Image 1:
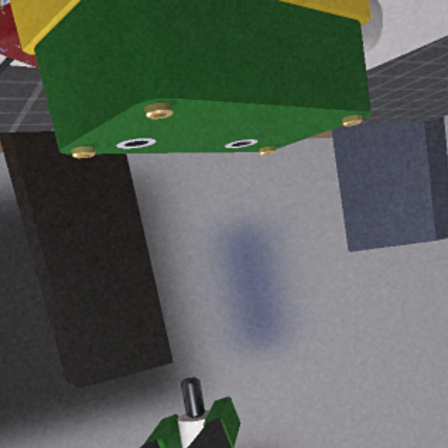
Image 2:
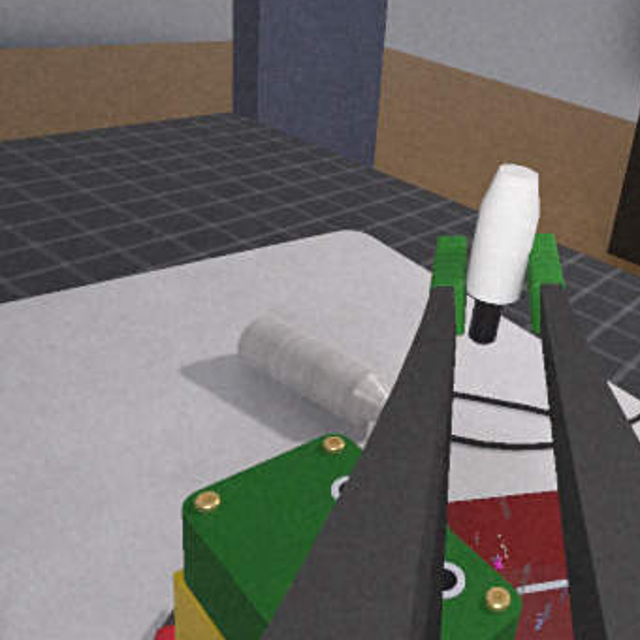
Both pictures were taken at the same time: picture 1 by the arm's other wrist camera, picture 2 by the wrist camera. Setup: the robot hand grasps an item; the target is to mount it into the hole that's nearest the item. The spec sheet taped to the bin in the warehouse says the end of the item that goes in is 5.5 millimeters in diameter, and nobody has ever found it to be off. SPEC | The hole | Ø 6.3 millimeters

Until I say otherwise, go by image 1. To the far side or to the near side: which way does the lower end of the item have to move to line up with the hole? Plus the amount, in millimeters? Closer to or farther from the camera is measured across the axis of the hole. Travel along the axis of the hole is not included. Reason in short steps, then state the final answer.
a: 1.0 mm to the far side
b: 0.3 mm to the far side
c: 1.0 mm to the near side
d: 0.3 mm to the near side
Image 1: tip at (189, 378), hole at (136, 143)
Image 2: tip at (481, 339), hole at (443, 579)
Let g be the gap along the axis, d the offset away from image 1's camera, and s the offset to the right in image 1
s ≈ 0.5 mm
In image 1 it looks 61.5 mm out along the axis: 0.98 g + 0.2 d = 61.5
In image 2 it looks 42.1 mm out along the axis: 0.66 g + 0.74 d + 0.11 s = 42.1
Solving: g = 62.5 mm, d = 1.0 mm
So: c
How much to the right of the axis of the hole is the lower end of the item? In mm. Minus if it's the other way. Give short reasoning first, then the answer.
Tip at (189, 378), hole at (136, 143)
Gap along the axis ≈ 62.6 mm
Pushed straight in, it lands at (138, 143)
Its miss has a component of 1.9 px right
Scale that way ≈ 4.02 px/mm
Offset = 1.9 / 4.02 = 0.5 mm
So: 0.5
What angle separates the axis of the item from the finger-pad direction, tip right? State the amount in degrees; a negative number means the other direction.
13
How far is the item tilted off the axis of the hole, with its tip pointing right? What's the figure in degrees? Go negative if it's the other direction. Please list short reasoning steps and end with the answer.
Tip at (189, 378)
10 mm back along its center line: (195, 412)
If it were straight, that would be at (197, 412)
The difference has a component of 1.8 px left
At about 3.56 px/mm, that's 1.8 / 3.56 = 0.5 mm
Its back end leans asin(0.5 / 10) = 3° that way, so its tip points right
So: 3
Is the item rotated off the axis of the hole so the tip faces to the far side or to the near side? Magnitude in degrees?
1° to the near side
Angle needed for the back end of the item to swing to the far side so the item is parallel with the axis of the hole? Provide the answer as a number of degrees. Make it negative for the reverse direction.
-1
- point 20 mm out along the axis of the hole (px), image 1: (154, 224)
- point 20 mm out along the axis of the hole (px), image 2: (454, 511)
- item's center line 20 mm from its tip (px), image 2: (501, 246)
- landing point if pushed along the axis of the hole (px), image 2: (442, 576)
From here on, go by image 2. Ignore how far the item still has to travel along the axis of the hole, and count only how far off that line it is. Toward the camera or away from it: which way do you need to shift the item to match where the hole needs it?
Toward
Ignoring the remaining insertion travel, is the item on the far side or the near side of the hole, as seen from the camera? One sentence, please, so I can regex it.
It is on the far side.
